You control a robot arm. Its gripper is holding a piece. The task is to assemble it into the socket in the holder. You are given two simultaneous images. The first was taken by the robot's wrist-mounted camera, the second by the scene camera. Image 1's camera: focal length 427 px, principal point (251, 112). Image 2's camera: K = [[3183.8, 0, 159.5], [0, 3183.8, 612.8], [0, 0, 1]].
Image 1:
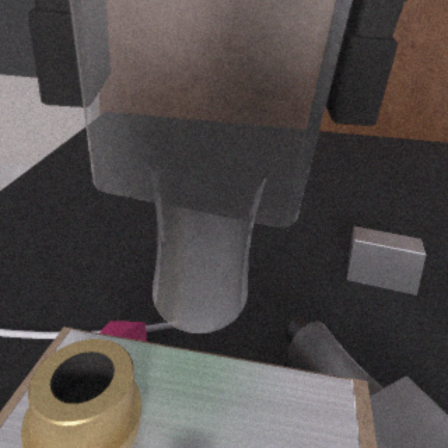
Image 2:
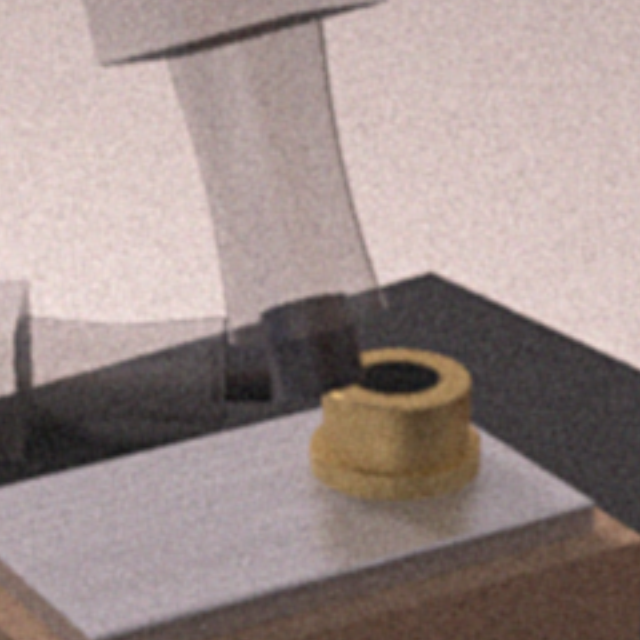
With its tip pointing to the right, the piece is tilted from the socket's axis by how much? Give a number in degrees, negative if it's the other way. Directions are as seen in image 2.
13
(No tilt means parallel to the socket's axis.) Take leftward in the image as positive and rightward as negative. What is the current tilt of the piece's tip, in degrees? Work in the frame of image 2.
-13°
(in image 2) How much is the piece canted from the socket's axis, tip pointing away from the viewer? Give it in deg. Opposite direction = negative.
-13
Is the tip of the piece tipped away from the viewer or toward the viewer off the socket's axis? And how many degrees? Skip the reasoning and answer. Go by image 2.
toward, 13°
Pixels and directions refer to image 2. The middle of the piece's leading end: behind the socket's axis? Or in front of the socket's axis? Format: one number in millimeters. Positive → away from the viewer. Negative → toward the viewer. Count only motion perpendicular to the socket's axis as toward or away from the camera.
-28
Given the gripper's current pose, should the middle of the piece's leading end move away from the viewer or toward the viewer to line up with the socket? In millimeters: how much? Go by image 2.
away, 28 mm
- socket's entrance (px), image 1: (83, 376)
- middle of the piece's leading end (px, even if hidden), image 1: (199, 309)
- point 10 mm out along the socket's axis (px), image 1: (82, 343)
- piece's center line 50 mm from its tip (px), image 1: (209, 173)
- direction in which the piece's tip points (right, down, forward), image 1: [-0.11, 0.82, 0.56]
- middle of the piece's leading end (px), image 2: (322, 388)
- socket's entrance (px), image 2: (396, 377)
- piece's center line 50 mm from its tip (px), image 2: (249, 68)
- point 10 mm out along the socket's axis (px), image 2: (397, 320)
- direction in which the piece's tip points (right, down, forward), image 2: [0.23, 0.95, 0.23]
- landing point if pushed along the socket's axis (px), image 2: (322, 448)
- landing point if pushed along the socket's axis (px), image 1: (197, 339)
